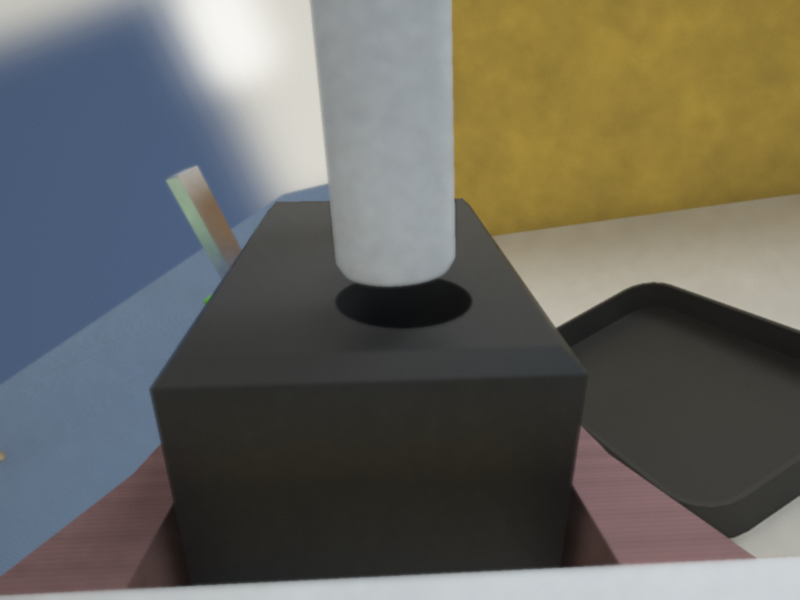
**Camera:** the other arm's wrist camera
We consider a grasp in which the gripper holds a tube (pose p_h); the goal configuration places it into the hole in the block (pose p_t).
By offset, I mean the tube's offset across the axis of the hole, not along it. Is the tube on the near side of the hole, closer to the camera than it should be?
Yes
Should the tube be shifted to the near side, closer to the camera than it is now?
No
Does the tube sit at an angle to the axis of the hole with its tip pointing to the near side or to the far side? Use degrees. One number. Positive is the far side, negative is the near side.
-0.6
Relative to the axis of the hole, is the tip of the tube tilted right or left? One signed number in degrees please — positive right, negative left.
2.6
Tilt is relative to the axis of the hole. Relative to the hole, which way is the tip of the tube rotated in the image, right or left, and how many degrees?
Right, 2.6 degrees
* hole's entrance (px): [403, 298]
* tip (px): [396, 266]
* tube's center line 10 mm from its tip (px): [389, 159]
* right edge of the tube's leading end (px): [448, 263]
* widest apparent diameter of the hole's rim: 137 px
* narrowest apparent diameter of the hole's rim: 54 px
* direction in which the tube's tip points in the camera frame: [0.05, 0.92, 0.38]
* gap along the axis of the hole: 5.1 mm
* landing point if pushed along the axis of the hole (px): [396, 314]
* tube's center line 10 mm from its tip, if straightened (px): [394, 159]
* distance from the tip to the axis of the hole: 4.1 mm
